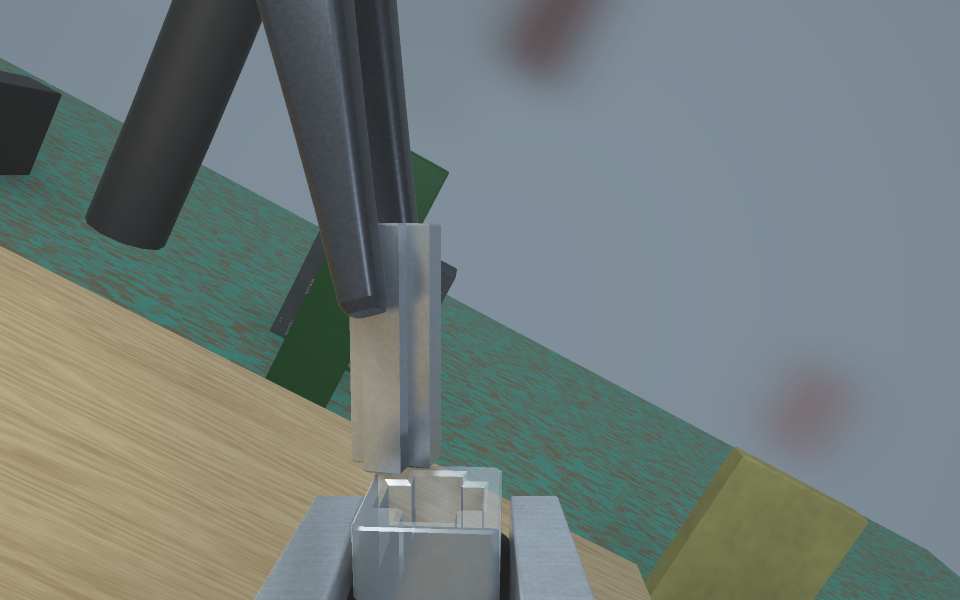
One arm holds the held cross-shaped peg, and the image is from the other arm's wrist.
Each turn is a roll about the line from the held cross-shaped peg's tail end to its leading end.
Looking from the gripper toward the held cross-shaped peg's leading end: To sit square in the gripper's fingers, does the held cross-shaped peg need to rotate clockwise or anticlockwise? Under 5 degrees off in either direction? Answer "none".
none
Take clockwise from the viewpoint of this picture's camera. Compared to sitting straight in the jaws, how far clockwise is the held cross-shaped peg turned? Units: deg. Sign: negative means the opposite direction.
2
